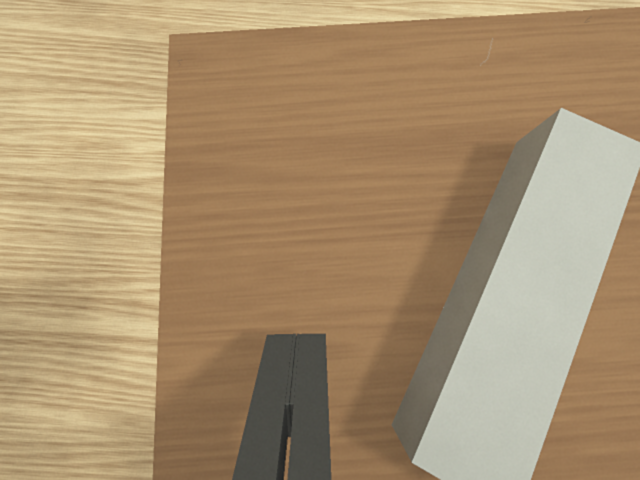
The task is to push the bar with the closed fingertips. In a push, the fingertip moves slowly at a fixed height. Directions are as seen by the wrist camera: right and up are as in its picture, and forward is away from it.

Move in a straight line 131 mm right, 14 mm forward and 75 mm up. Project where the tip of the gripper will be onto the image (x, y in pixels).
(583, 174)

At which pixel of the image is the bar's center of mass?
(516, 288)

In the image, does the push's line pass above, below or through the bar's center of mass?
Above it

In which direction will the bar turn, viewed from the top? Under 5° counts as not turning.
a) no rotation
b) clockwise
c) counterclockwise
b

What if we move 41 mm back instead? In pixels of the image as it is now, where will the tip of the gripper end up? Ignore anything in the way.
(285, 406)

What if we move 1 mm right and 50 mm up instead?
(300, 225)

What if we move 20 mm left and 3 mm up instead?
(247, 340)
